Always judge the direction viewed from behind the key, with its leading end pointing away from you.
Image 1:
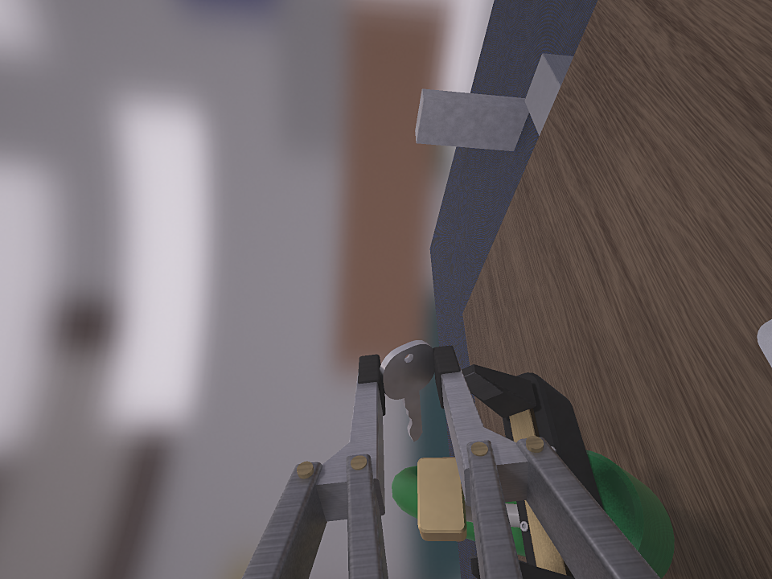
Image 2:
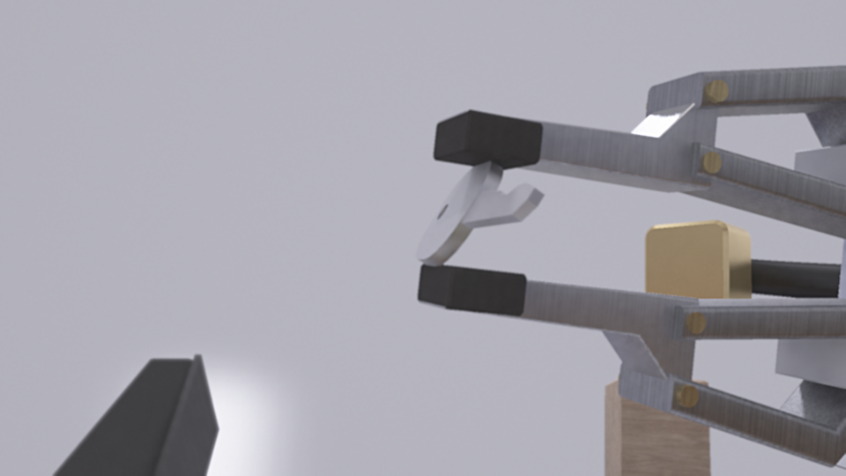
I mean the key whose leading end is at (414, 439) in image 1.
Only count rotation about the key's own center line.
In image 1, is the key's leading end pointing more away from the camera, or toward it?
away

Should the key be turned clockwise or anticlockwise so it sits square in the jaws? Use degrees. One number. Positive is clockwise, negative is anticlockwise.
+26.9

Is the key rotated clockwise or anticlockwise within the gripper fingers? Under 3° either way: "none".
anticlockwise
